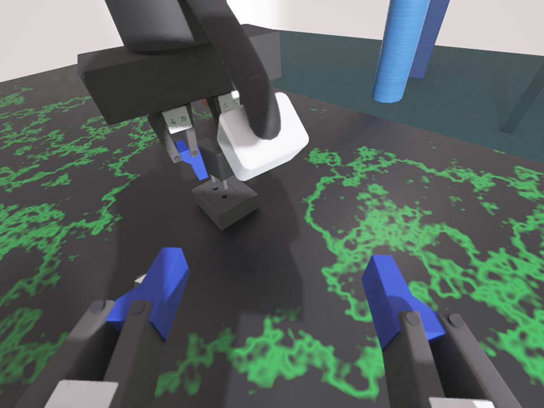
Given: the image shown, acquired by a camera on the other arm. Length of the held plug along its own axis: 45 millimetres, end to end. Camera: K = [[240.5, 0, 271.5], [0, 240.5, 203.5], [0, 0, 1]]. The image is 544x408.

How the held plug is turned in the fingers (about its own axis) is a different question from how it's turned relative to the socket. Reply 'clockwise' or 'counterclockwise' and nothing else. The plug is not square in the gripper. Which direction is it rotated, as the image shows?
counterclockwise
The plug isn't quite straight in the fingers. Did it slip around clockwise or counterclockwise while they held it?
It slipped around counterclockwise, 20 degrees.
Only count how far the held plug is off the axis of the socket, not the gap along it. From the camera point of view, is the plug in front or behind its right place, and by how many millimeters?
In front, 4.0 mm
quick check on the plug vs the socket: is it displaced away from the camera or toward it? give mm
toward the camera, 4.0 mm
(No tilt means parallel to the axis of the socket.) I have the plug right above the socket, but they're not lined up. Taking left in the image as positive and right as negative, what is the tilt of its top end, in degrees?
-3°
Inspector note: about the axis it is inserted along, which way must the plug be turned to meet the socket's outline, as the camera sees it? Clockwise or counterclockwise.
clockwise
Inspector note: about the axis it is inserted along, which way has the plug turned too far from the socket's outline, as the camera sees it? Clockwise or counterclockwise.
counterclockwise
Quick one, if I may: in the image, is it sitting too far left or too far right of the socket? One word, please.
right
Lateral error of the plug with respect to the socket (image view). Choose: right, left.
Right
